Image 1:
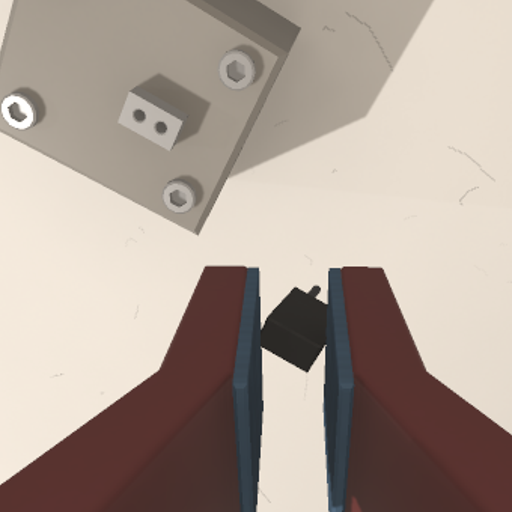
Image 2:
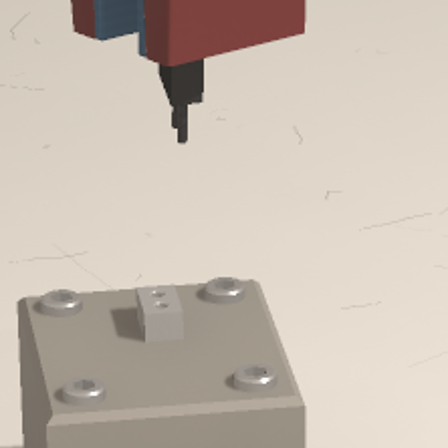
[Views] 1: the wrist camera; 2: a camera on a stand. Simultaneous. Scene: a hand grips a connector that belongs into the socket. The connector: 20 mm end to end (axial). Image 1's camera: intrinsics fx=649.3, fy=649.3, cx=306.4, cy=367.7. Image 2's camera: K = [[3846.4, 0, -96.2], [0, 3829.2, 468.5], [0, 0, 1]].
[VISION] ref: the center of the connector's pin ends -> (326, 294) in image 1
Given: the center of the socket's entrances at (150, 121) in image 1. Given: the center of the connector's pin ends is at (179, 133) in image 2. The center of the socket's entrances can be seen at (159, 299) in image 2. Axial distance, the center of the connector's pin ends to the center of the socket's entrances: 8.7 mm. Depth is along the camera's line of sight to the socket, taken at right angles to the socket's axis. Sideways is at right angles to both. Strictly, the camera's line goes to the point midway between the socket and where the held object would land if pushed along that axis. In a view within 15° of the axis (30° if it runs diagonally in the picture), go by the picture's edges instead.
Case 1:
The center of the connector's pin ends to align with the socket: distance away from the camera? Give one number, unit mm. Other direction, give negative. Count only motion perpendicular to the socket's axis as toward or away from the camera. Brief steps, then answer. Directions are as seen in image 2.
Image 2: leading end at (179, 133), socket at (159, 299)
Image 1: leading end at (326, 294), socket at (150, 121)
Let g be the gap along the axis, d the offset away from image 2's camera, and s the offset to the right in image 2
s ≈ 3.2 mm
In image 2 it looks 23.0 mm out along the axis: 0.91 g + 0.42 d = 23.0
In image 1 it looks 35.4 mm across the axis (down is positive): 0.96 d + 0.27 s = 35.4
Solving: g = 8.7 mm, d = 36.0 mm
Answer: -36.0
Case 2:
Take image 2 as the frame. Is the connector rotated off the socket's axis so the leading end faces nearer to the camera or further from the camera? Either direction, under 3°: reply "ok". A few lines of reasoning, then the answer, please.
If it were straight, the connector would be seen about 67° from end-on
It's seen about 53° from end-on
Its tail end leans 67 - 53 = 14° nearer to the camera, so its leading end points further from the camera
Answer: further
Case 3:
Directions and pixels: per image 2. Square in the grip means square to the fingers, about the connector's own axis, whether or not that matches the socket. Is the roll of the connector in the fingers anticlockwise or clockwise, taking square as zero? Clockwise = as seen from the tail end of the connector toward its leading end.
clockwise
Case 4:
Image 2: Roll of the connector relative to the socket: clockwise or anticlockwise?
anticlockwise
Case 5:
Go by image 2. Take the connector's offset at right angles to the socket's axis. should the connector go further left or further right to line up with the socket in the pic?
further left
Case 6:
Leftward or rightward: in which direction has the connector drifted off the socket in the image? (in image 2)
Rightward
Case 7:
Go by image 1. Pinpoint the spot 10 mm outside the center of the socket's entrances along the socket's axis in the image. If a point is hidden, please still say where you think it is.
(131, 139)
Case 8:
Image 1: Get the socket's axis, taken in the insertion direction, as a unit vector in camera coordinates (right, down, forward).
[0.05, -0.55, 0.83]
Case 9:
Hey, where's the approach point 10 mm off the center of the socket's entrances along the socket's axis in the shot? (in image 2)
(157, 230)
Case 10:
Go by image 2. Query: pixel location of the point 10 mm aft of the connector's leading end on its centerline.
(180, 75)
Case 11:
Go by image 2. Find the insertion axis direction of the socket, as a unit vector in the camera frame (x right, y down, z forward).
[0.05, 0.89, 0.46]
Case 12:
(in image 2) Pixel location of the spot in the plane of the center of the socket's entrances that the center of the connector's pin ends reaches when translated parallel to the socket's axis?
(180, 190)
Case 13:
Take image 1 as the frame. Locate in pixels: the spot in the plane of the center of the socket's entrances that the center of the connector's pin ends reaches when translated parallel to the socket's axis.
(327, 271)
